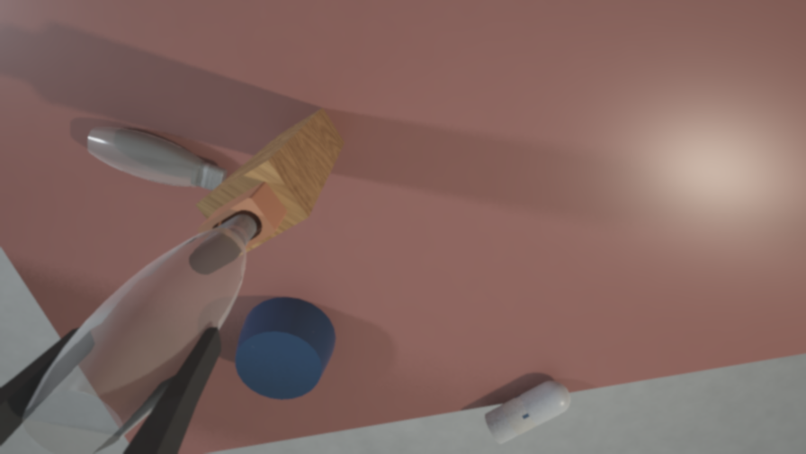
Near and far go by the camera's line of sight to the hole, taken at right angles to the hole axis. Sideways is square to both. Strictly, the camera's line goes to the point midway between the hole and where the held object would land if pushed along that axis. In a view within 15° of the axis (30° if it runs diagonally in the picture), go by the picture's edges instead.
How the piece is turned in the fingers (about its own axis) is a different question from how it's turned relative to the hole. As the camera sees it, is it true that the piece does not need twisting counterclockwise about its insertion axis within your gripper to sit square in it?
Yes

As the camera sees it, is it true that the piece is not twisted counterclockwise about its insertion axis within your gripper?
No
